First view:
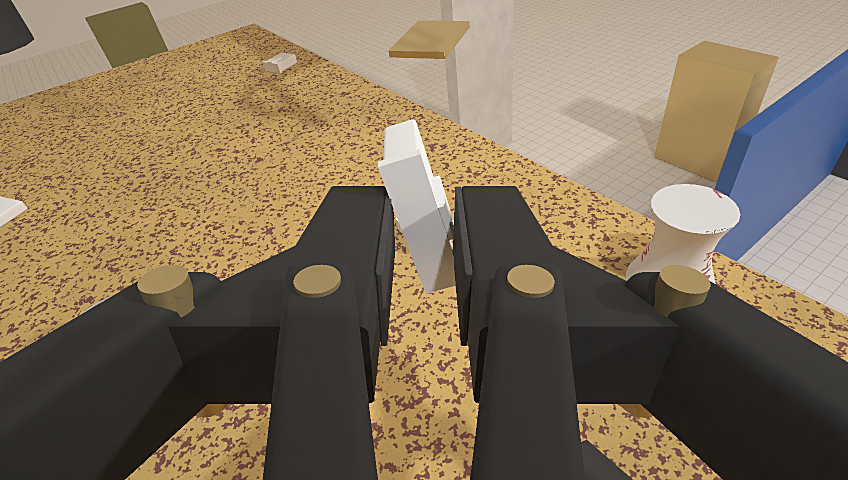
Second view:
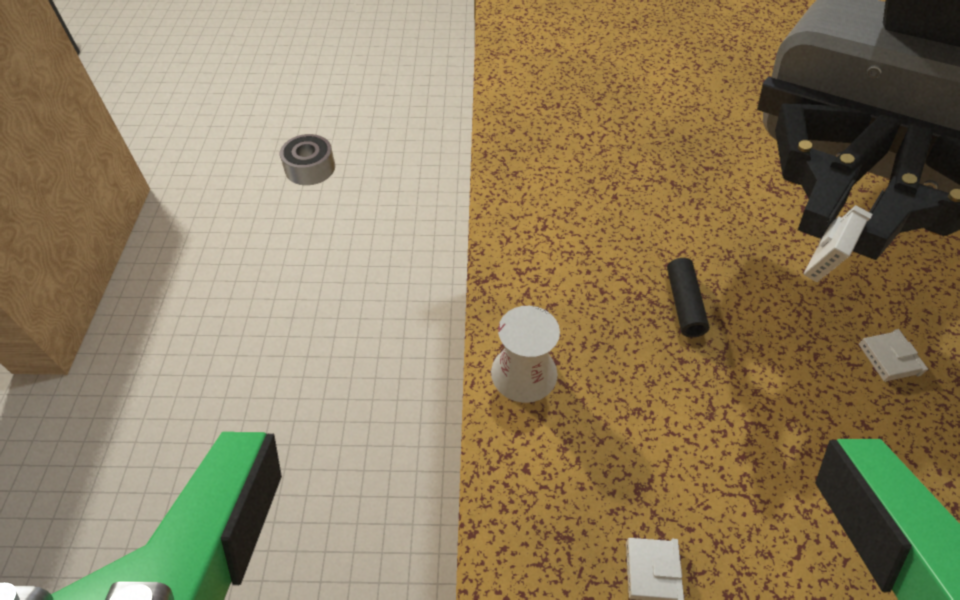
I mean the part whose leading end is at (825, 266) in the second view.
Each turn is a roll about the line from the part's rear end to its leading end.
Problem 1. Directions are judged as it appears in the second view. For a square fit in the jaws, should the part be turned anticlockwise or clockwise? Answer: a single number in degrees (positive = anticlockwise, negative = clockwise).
17
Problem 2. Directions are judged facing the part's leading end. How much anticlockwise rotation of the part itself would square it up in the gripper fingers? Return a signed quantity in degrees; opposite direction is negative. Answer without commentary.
17
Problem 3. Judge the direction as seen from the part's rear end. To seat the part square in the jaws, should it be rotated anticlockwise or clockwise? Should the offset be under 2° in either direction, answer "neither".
Clockwise
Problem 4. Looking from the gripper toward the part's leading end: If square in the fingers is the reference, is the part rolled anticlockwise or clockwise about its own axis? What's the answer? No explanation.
Anticlockwise
